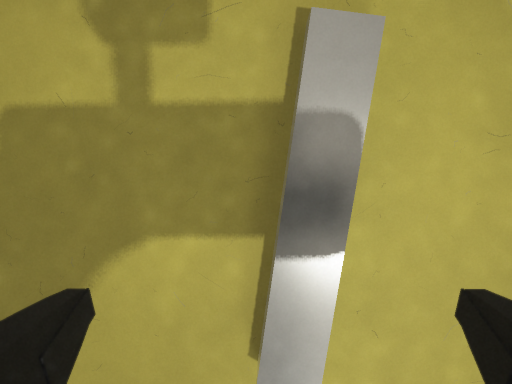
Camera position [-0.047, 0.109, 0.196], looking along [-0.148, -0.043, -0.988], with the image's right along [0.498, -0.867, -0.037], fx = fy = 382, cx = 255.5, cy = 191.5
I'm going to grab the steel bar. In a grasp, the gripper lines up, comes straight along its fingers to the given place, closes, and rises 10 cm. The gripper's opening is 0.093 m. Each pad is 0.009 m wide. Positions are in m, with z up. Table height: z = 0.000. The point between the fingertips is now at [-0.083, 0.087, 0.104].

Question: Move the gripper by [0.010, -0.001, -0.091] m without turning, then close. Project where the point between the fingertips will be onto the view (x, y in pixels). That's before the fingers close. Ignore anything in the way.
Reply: [281, 205]

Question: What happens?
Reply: It's held firmly, and lifts cleanly.
